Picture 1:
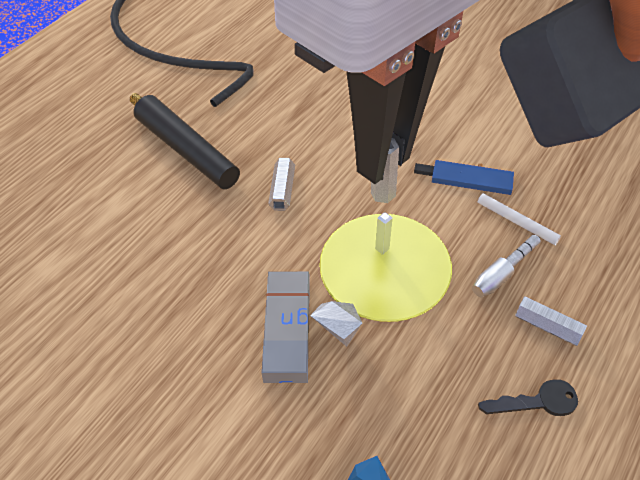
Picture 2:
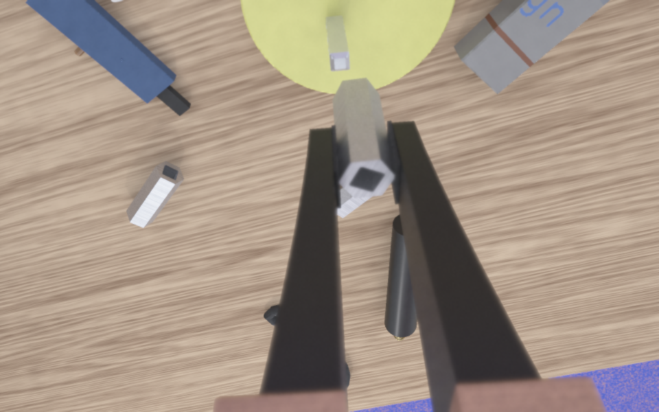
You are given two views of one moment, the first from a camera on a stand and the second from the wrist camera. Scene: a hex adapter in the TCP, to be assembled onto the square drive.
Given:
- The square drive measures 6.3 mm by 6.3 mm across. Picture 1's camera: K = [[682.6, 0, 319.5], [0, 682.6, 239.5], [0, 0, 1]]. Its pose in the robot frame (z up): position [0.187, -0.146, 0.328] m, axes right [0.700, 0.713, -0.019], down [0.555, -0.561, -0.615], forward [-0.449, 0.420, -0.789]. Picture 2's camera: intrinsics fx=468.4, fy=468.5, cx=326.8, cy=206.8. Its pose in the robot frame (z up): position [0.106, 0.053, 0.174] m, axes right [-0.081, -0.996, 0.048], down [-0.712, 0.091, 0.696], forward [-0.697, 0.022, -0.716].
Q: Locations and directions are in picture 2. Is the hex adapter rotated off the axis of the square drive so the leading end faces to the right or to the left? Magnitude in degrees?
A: 1.2° right
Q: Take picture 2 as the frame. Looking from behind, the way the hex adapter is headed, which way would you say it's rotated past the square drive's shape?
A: Clockwise.
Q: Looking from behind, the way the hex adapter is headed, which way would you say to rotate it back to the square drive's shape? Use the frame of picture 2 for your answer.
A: Counterclockwise.
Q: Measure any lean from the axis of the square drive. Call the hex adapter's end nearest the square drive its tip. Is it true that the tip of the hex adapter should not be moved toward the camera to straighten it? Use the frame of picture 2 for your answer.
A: Yes
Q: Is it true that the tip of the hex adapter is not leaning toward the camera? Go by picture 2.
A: No
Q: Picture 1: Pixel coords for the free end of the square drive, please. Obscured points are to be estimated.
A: (385, 216)
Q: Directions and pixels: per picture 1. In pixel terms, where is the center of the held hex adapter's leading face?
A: (383, 194)
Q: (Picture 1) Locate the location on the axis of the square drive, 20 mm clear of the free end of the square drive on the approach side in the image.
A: (387, 192)
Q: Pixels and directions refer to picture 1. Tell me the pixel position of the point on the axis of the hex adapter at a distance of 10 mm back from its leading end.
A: (383, 181)
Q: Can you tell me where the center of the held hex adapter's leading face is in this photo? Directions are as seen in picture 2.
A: (355, 96)
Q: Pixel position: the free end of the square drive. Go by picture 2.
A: (340, 63)
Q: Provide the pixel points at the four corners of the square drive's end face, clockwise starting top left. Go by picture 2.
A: (331, 57), (347, 55), (348, 70), (332, 71)
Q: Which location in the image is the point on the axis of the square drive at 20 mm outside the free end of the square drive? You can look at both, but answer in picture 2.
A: (344, 96)
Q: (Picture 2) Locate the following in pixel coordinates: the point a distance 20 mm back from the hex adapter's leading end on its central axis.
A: (361, 139)
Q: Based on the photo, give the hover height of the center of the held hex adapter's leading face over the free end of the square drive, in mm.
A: 20.5
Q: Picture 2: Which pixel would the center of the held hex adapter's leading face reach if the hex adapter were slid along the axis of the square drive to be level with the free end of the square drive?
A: (349, 62)
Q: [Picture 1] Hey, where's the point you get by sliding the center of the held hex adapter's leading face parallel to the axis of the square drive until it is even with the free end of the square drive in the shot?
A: (381, 219)
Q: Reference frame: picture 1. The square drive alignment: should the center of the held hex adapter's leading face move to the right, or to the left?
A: right
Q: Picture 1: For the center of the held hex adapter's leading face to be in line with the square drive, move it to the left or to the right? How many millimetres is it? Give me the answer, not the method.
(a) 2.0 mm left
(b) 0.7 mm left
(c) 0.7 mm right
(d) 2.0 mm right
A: d
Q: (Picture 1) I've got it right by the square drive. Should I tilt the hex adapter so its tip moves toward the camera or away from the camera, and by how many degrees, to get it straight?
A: Tip away from the camera, 2.4°
